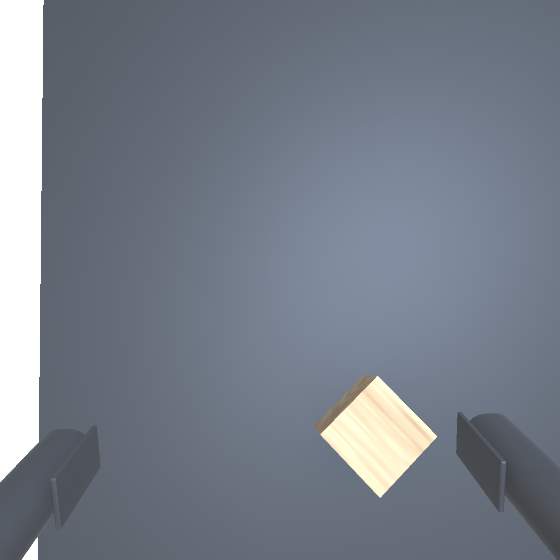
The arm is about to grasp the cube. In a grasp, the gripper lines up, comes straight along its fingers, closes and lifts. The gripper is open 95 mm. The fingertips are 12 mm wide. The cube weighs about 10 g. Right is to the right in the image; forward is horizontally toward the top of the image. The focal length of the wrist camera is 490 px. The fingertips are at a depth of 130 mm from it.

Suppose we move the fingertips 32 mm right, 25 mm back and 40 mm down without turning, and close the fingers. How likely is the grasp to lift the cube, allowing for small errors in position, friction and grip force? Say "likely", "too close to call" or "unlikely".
unlikely

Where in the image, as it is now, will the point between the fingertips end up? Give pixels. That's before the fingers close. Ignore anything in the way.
(374, 500)

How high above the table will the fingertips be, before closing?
8 mm

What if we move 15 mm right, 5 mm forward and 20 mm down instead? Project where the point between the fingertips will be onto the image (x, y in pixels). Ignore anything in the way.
(328, 414)

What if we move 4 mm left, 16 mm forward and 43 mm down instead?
(267, 377)
